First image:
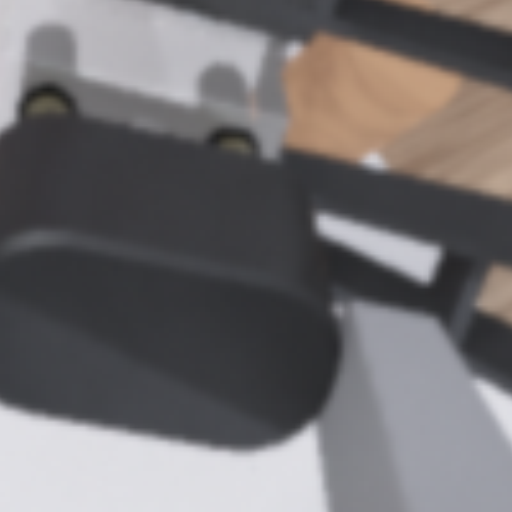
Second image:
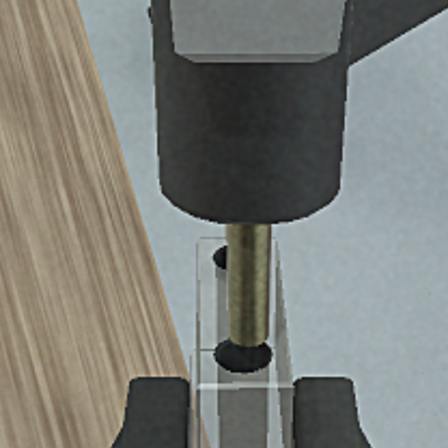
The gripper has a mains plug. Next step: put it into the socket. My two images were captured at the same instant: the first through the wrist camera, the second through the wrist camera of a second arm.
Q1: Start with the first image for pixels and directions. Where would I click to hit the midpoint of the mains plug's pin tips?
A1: (141, 137)

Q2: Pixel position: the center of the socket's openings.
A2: (139, 132)

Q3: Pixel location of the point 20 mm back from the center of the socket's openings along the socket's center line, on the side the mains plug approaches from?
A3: (142, 221)

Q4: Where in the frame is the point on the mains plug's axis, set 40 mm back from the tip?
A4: (150, 334)

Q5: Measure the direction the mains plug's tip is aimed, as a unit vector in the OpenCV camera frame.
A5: [-0.11, -0.53, 0.84]

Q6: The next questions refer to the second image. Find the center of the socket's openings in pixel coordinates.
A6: (240, 302)

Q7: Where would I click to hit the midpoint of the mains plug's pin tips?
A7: (245, 286)

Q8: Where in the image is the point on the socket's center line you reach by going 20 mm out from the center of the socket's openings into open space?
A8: (240, 147)

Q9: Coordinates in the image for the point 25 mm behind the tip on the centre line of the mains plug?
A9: (247, 81)

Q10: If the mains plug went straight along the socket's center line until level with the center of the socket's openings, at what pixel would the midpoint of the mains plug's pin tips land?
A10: (245, 302)

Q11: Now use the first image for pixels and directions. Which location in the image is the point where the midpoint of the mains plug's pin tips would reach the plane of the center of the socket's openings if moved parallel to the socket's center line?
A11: (140, 127)

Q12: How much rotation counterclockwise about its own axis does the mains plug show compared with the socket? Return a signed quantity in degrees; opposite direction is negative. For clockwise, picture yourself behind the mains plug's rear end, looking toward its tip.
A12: 0

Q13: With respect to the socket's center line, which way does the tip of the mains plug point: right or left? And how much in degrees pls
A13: 0°

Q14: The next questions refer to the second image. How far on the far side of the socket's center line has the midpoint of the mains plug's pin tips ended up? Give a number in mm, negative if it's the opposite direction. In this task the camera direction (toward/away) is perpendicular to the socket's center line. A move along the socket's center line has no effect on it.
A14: 0
